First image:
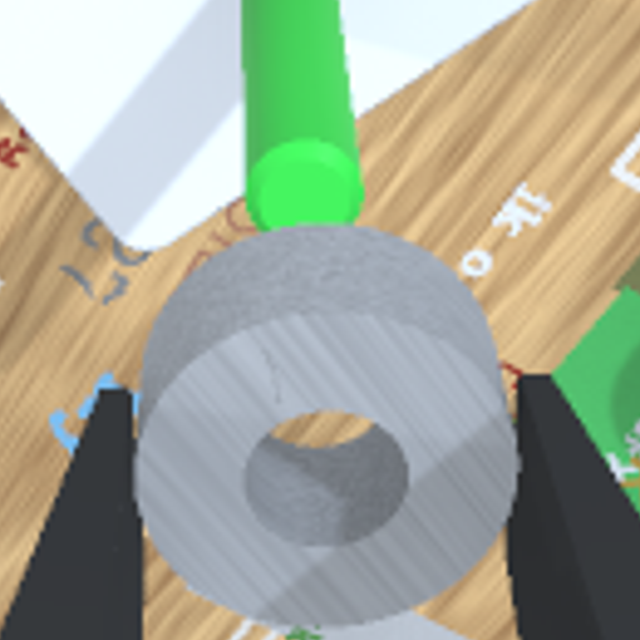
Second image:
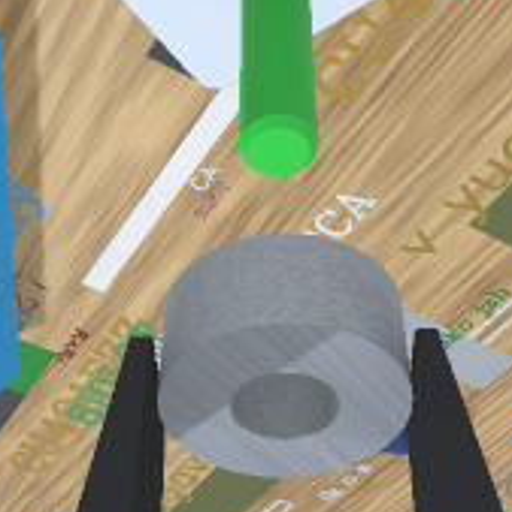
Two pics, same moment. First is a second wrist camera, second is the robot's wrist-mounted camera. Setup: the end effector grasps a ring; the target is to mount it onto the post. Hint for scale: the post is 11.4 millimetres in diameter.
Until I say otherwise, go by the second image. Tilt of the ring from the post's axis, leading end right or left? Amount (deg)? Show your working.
Leading end at (283, 317)
10 mm back along its center line: (284, 380)
If it were straight, that would be at (284, 380)
The difference has a component of 0.1 px left
At about 8.64 px/mm, that's 0.1 / 8.64 = 0.0 mm
Its rear end leans asin(0.0 / 10) = 0° that way
Final answer: 0 deg
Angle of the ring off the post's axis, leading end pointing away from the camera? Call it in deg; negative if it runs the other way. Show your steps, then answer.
Leading end at (283, 317)
10 mm back along its center line: (284, 380)
If it were straight, that would be at (284, 380)
The difference has a component of 0.2 px away from the camera
At about 5.39 px/mm, that's 0.2 / 5.39 = 0.0 mm
Its rear end leans asin(0.0 / 10) = 0° that way
Final answer: 0
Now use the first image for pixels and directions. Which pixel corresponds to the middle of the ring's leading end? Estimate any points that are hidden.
(318, 383)
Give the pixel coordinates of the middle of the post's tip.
(304, 202)
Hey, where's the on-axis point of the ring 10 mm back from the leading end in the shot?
(323, 452)
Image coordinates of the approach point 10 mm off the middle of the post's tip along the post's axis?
(308, 252)
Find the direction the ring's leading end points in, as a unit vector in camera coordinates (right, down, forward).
[0.01, -0.64, 0.77]
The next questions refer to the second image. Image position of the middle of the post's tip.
(279, 152)
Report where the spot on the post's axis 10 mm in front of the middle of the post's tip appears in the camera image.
(280, 200)
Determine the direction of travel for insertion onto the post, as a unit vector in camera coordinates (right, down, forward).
[-0.01, -0.76, 0.65]
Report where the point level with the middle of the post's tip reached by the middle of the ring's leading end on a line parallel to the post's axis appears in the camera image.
(279, 151)
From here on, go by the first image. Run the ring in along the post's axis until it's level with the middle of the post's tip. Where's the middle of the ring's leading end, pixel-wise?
(305, 204)
